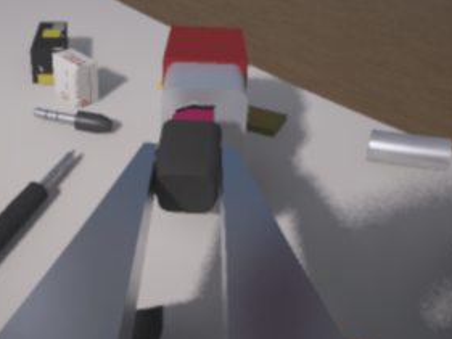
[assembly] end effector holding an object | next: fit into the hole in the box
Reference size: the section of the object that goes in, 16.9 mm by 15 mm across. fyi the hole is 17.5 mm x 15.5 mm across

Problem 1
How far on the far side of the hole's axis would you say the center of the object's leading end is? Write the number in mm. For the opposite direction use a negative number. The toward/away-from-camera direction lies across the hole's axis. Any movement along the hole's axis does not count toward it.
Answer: -7
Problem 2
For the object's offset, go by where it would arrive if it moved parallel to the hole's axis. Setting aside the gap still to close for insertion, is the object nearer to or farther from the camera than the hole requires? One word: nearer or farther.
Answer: nearer
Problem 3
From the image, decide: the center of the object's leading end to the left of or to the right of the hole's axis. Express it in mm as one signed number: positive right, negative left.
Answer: 0
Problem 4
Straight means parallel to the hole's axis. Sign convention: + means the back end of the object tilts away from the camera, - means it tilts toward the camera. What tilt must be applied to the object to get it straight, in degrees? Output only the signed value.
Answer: -6
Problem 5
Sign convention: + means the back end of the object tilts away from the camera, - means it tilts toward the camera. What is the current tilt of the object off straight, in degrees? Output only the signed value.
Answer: +6
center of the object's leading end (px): x=193, y=127
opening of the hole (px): x=194, y=123
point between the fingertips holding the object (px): x=189, y=158
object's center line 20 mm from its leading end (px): x=189, y=163
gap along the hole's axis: 16 mm
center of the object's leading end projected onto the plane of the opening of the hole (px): x=194, y=107
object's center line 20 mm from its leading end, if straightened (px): x=191, y=158
